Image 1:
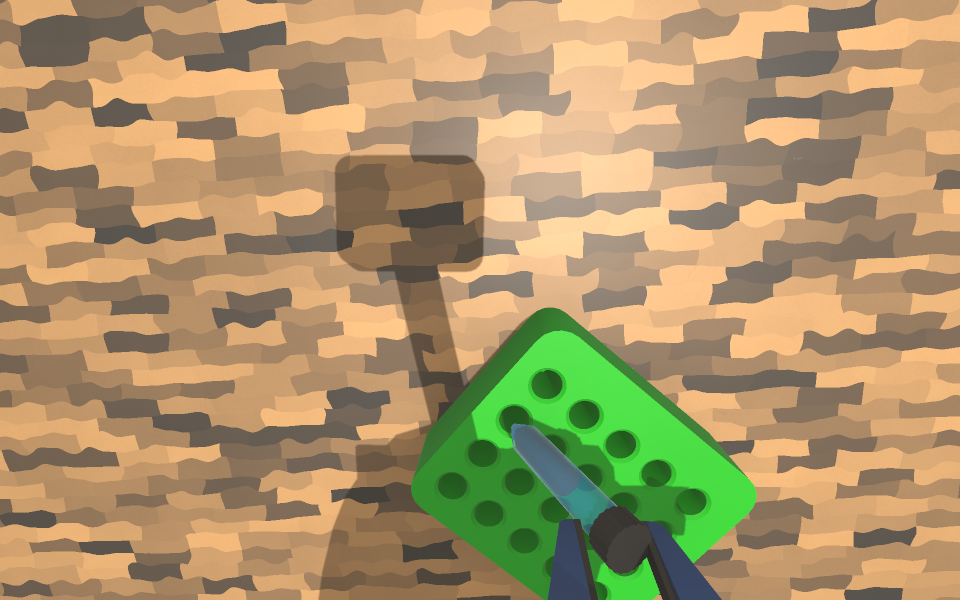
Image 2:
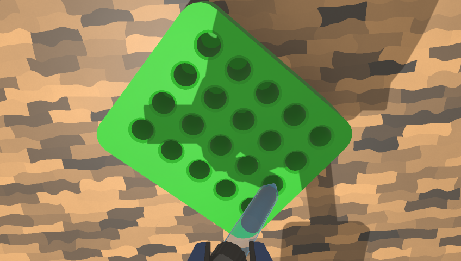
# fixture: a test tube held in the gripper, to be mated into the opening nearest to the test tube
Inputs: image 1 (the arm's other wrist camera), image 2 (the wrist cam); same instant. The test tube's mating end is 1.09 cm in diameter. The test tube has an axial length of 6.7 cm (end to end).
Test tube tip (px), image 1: [514, 427]
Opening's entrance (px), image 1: [514, 421]
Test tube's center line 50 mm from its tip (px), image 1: [590, 507]
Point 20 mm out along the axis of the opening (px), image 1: [515, 448]
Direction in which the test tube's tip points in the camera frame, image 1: [-0.37, -0.20, 0.91]
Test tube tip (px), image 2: [273, 185]
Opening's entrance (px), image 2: [273, 185]
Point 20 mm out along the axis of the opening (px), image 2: [278, 206]
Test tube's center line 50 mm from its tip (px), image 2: [239, 241]
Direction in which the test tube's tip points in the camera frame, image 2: [0.39, -0.33, 0.86]
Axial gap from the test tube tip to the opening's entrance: 2 mm
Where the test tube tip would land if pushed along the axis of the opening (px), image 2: [273, 183]
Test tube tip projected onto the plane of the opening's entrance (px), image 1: [514, 424]

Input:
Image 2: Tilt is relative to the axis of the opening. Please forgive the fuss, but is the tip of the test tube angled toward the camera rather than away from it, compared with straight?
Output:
No

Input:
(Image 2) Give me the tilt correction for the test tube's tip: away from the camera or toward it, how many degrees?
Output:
Toward the camera, 6°

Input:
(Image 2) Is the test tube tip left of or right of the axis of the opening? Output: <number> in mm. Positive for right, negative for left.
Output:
0

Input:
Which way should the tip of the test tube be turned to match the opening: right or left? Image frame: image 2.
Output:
Left

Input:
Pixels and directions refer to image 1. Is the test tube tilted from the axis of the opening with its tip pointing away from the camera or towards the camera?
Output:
Towards

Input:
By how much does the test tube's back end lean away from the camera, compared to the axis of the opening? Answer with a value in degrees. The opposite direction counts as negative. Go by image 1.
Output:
2
